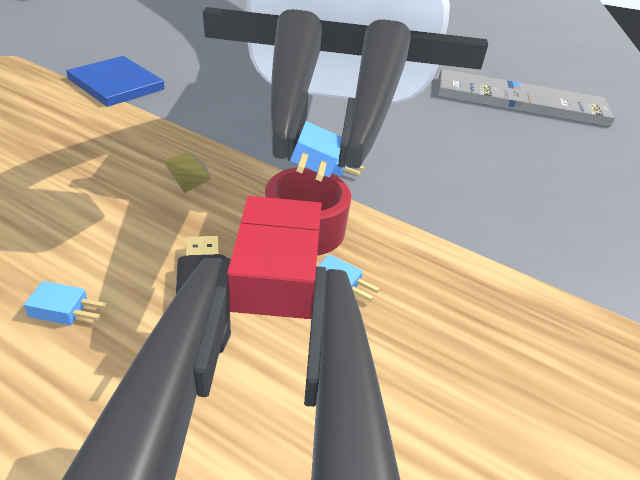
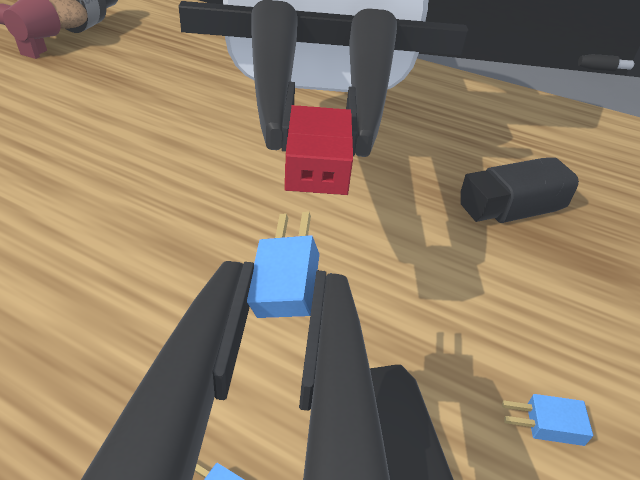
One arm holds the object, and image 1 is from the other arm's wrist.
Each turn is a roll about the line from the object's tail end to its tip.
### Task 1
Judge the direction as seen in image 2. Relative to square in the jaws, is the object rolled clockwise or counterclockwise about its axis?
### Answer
Counterclockwise
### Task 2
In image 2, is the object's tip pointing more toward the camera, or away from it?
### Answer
Away
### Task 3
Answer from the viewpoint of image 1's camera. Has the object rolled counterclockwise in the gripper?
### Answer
No
